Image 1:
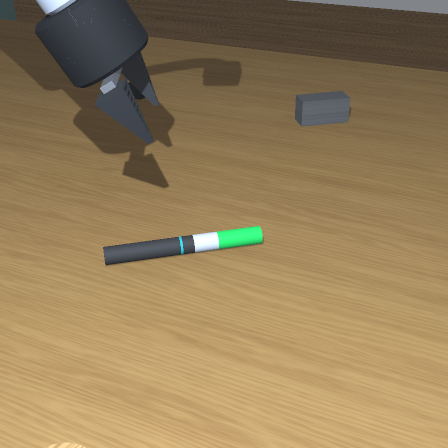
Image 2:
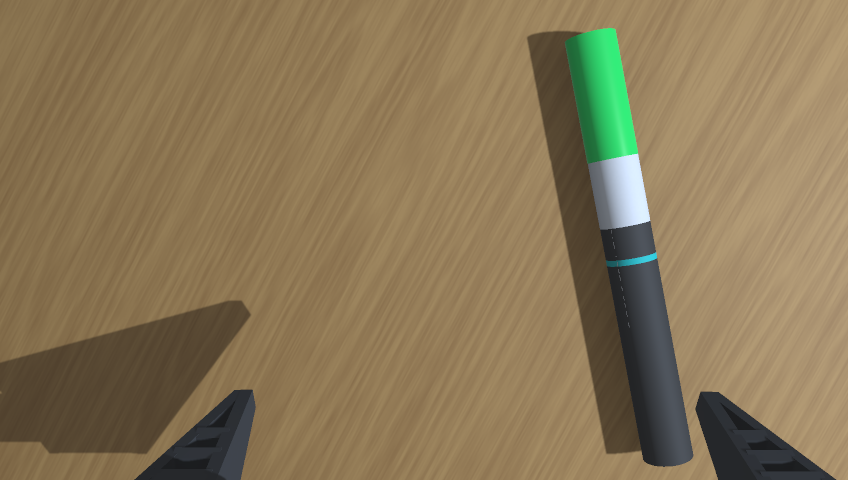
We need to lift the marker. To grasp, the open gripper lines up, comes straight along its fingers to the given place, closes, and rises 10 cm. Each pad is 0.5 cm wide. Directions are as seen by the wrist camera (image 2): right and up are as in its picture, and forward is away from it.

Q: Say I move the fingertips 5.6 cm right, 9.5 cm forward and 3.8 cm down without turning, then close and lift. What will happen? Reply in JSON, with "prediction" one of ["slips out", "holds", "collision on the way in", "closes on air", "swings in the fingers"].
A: {"prediction": "holds"}
